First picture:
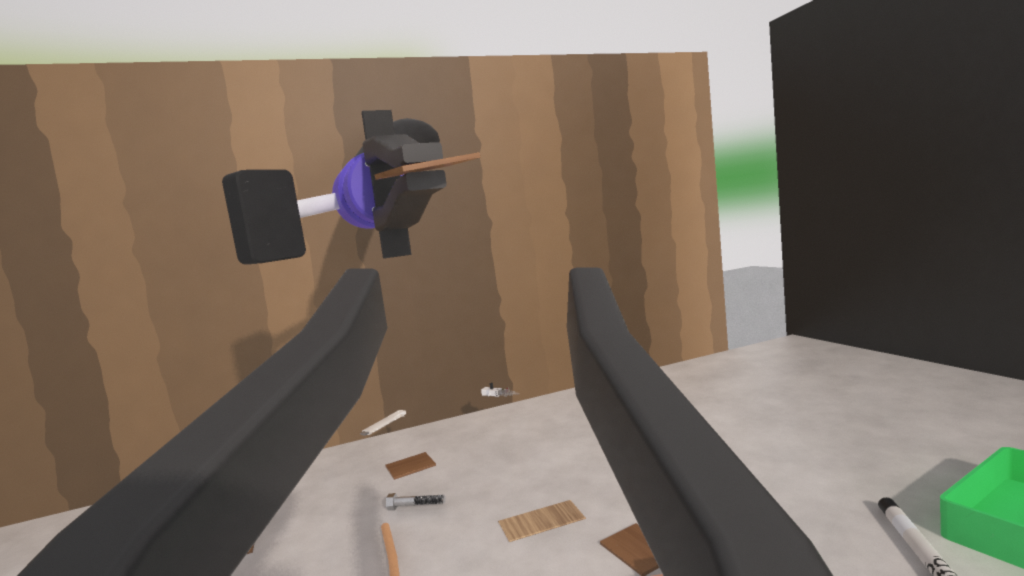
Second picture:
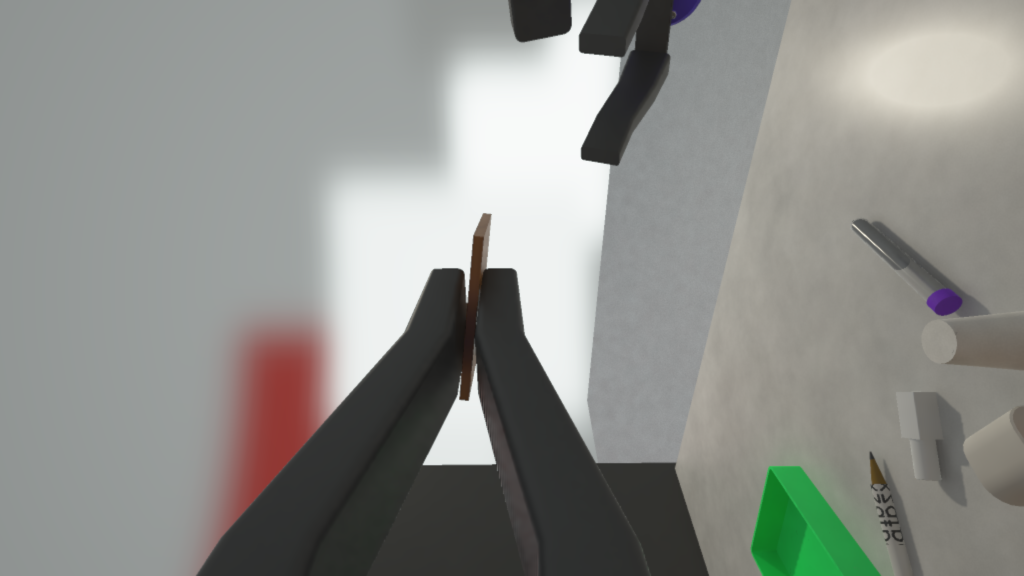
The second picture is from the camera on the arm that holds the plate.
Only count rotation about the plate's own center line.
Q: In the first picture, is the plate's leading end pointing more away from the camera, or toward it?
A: Toward
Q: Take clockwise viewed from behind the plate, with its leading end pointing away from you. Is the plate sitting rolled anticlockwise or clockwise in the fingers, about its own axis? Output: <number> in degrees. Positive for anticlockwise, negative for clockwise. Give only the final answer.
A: -7
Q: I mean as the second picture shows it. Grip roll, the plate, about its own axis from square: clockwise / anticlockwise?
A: Clockwise
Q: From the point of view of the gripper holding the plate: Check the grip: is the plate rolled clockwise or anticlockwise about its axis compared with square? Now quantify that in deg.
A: 7 degrees clockwise
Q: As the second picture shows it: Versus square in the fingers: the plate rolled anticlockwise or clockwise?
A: Clockwise
